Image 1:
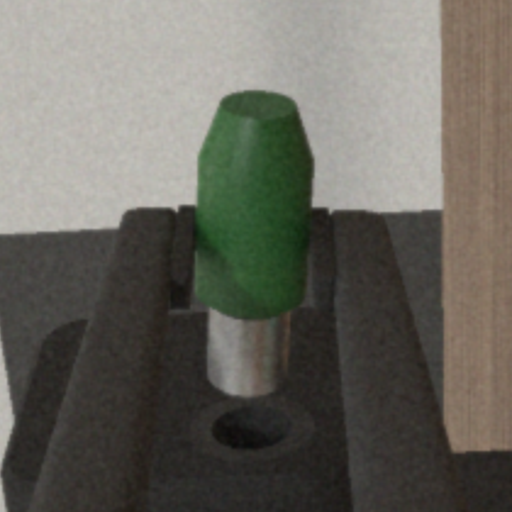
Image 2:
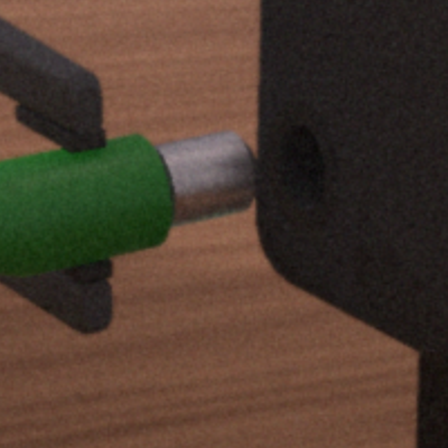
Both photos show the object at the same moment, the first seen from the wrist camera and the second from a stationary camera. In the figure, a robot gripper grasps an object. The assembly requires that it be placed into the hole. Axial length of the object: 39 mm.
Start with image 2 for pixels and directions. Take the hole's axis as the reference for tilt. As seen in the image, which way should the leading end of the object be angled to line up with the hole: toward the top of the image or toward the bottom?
bottom

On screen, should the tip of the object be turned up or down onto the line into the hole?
down

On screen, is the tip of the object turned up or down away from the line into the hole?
up

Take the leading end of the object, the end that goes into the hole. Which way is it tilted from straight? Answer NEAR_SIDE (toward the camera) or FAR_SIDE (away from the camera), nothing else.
NEAR_SIDE

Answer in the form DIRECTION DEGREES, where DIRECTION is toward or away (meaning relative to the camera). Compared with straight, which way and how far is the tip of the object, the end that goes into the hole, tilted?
toward 4

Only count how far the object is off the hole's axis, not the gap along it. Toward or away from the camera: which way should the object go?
Toward the camera
